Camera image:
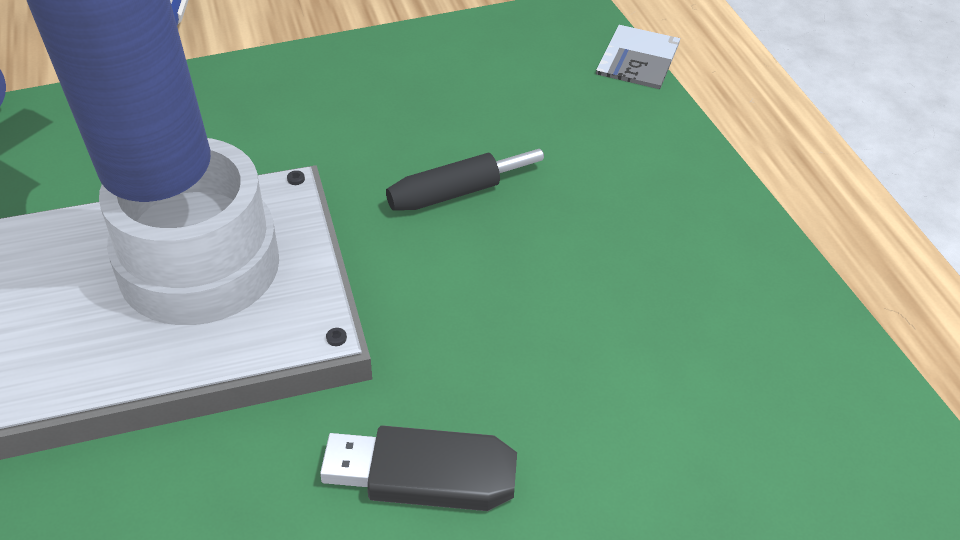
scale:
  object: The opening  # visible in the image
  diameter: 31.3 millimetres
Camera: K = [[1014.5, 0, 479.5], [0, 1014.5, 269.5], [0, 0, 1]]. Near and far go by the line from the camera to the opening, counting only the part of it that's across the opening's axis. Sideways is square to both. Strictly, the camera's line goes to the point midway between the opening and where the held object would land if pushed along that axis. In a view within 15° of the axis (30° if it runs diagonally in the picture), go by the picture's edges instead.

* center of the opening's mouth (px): (179, 186)
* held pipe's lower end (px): (154, 160)
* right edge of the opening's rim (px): (239, 172)
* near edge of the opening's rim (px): (190, 225)
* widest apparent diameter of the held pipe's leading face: 115 px
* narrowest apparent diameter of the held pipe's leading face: 78 px
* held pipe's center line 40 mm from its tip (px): (113, 37)
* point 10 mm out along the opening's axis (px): (171, 156)
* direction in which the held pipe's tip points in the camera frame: [-0.02, 0.61, 0.79]
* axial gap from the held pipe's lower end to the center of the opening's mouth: 0.0051 m
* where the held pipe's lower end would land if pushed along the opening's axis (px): (158, 174)
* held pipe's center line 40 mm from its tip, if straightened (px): (117, 26)
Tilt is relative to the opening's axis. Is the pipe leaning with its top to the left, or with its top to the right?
Top to the left
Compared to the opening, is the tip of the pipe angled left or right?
Right.
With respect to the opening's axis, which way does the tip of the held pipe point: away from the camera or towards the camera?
away
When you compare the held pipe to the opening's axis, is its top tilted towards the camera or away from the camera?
towards
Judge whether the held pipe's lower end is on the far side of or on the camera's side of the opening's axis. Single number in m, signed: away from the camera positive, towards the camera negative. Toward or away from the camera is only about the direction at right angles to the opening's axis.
0.0062
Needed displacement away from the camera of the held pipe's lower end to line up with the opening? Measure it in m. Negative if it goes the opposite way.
-0.0062
